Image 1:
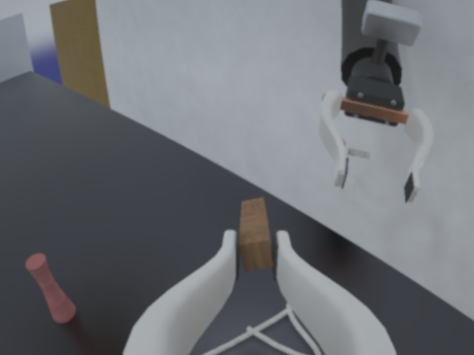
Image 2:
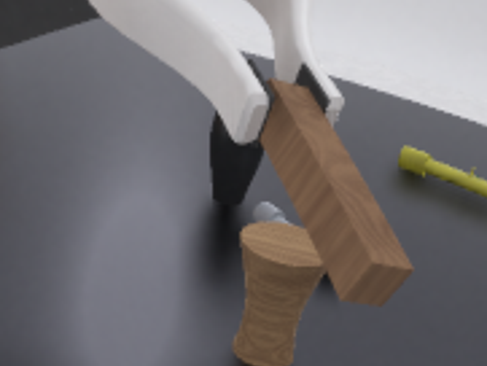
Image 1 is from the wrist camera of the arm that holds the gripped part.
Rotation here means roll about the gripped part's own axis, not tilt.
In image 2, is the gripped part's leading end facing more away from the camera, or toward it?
toward
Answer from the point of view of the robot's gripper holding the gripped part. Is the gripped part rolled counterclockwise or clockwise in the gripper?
counterclockwise
